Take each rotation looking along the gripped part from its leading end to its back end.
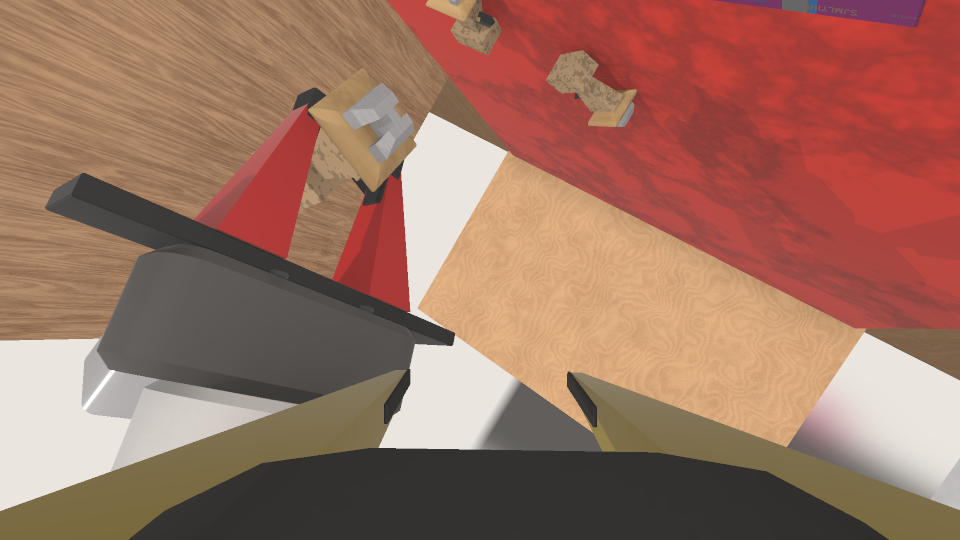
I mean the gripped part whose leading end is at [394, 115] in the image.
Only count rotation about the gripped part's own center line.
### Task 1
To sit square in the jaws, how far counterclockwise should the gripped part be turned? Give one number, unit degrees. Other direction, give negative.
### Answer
25.4
